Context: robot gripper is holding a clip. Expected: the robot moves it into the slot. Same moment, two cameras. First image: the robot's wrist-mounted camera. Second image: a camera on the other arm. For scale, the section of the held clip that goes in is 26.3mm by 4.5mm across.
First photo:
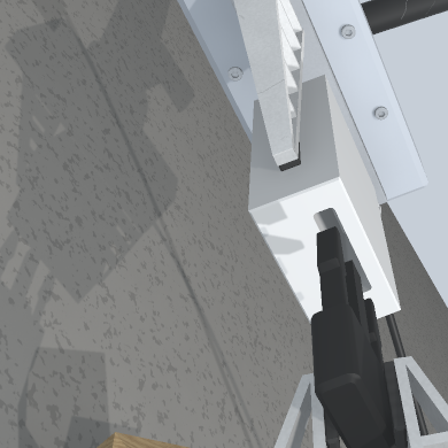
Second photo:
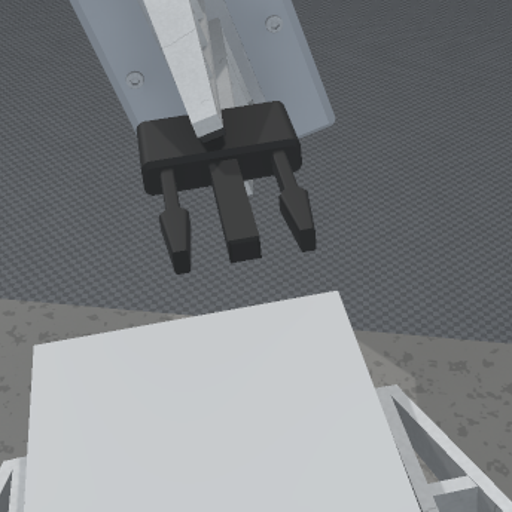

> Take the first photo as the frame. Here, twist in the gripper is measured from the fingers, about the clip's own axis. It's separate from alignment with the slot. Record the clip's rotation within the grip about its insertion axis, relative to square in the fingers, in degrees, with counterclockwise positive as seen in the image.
+15°
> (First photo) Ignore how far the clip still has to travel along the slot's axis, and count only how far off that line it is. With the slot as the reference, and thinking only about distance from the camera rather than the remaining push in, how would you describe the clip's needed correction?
Further from the camera
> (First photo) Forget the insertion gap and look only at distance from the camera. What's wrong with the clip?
Too close to the camera.
